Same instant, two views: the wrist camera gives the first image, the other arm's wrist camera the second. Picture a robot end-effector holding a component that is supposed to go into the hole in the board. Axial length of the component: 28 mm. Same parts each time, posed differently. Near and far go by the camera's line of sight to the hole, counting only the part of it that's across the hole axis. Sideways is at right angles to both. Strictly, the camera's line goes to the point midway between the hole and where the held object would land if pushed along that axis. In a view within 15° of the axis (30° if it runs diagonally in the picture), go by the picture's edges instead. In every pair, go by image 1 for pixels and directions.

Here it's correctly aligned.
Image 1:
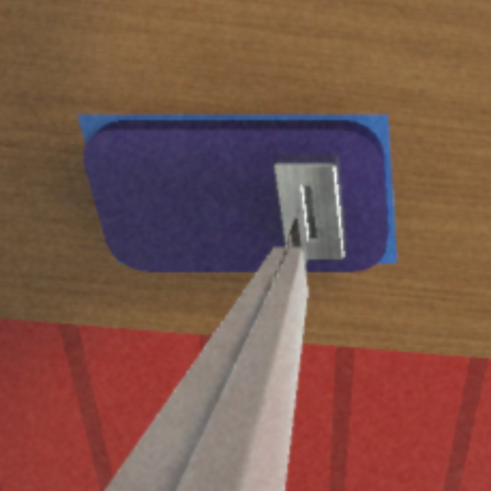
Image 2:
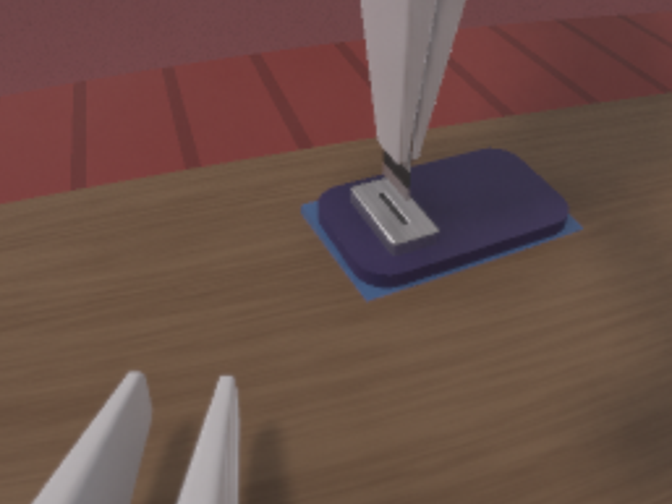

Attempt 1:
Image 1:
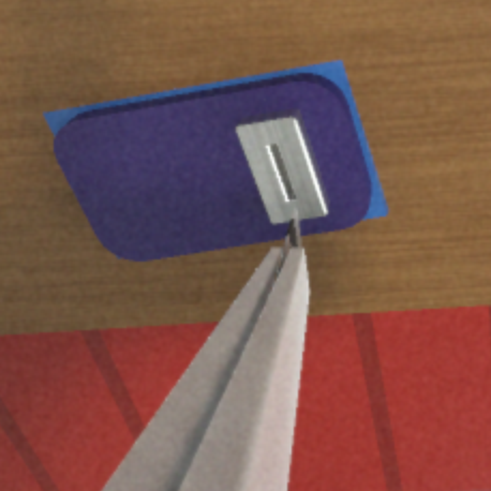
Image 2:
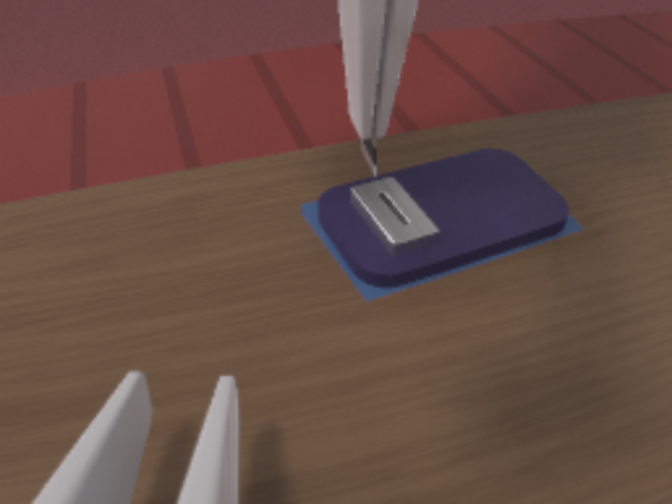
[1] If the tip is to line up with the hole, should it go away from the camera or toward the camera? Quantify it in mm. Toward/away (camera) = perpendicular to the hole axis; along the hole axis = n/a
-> Toward, 8 mm

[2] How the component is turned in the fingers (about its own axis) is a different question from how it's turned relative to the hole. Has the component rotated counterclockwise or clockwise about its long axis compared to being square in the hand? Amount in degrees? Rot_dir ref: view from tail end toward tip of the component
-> 0.0°

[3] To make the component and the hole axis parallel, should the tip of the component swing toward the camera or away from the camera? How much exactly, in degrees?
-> Toward, 1.3°

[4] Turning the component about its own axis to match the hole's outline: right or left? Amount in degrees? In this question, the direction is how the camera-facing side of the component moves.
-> Left, 10.6°

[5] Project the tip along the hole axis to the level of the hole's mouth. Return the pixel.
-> [306, 209]
